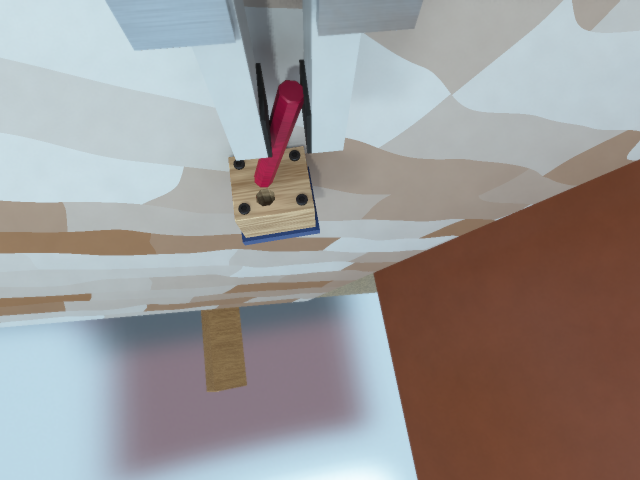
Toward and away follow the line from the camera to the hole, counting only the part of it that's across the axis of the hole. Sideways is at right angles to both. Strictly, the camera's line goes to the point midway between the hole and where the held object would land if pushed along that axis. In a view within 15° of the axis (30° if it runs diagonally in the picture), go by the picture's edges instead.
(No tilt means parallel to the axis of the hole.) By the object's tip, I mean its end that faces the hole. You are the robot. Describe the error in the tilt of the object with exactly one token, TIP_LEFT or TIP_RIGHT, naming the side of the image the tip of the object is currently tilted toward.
TIP_LEFT

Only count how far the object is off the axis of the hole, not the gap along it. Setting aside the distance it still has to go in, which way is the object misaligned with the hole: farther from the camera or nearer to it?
Farther

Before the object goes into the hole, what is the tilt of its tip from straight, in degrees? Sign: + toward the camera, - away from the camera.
-6°

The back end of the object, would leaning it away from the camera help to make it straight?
Yes
